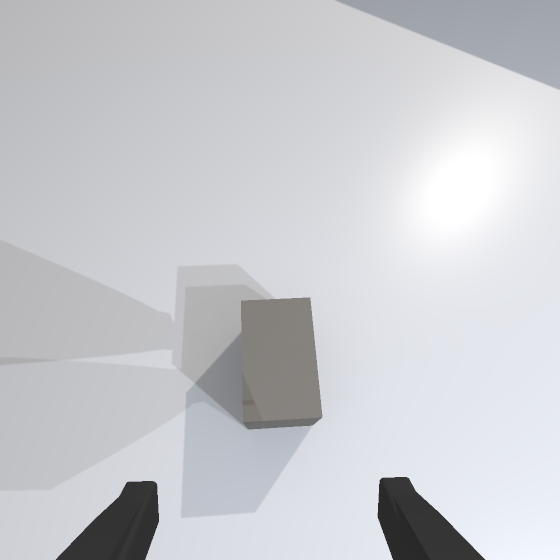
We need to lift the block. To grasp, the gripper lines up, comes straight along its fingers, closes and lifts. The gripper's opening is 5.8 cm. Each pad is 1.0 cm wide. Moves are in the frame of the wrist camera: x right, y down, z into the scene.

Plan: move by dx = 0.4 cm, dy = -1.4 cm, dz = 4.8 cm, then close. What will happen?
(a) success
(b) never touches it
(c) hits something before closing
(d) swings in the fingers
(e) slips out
b

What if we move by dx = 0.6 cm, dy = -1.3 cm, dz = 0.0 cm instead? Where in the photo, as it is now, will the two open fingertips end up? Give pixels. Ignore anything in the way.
[182, 453] and [401, 450]

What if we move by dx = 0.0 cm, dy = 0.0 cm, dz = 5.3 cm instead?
[200, 425] and [344, 423]

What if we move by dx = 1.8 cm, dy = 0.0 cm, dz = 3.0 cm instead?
[239, 450] and [407, 447]

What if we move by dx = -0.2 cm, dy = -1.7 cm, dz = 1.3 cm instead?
[165, 419] and [360, 416]

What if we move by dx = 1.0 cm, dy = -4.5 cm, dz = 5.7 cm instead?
[227, 312] and [368, 312]

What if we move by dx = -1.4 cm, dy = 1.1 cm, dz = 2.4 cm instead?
[139, 493] and [317, 490]

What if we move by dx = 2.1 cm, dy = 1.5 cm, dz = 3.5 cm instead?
[250, 486] and [412, 483]
